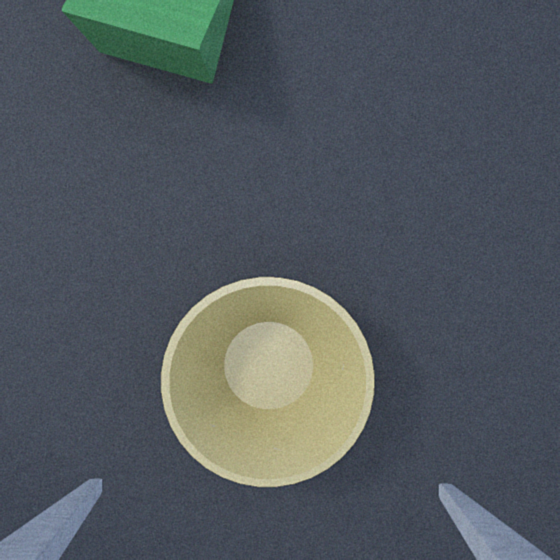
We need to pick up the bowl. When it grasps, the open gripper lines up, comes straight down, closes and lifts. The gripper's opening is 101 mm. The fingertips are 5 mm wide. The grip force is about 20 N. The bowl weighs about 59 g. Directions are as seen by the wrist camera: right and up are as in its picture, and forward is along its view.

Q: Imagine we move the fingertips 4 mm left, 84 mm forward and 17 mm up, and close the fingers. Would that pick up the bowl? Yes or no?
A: Yes

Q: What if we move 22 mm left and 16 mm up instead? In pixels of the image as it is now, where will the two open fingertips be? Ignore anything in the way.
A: (29, 430) and (367, 435)
